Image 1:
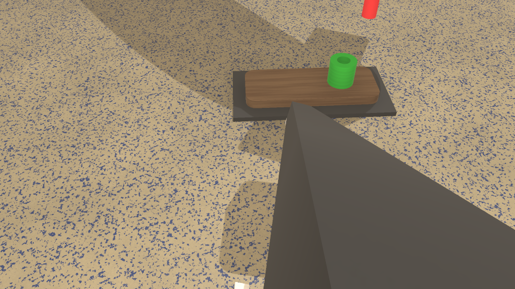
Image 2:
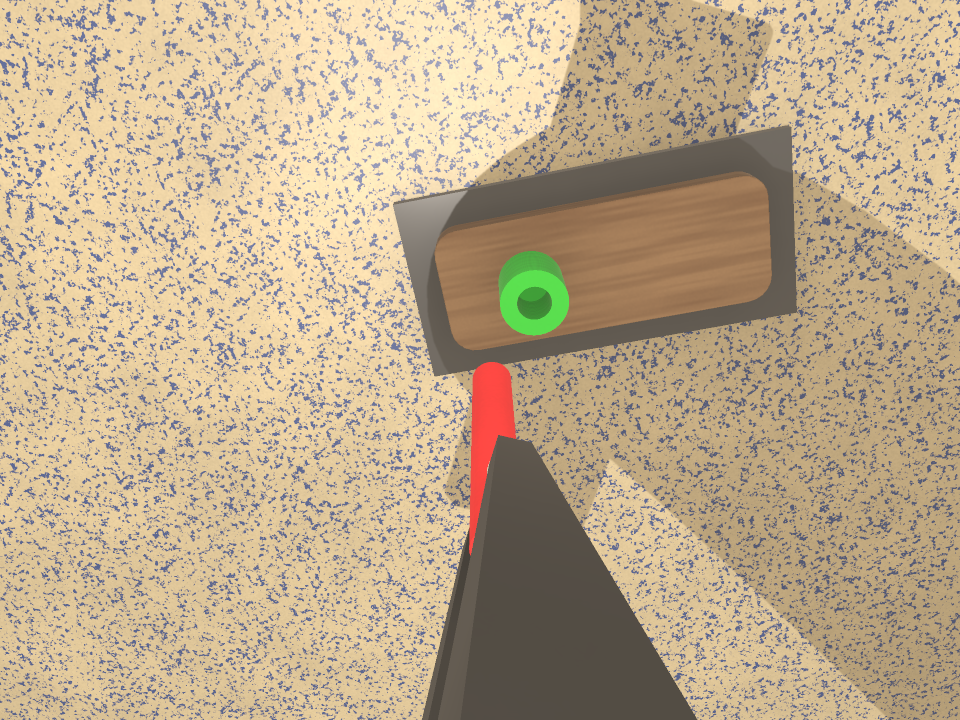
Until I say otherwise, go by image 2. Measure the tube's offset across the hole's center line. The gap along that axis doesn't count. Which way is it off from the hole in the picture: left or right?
Left
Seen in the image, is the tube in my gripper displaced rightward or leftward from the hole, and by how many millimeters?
Leftward, 12.8 mm
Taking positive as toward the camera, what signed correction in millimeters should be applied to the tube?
+7.3 mm
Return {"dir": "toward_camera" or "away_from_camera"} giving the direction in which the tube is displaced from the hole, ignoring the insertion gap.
{"dir": "away_from_camera"}
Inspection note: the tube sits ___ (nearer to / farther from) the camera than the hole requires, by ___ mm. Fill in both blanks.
Farther from, 7.3 mm
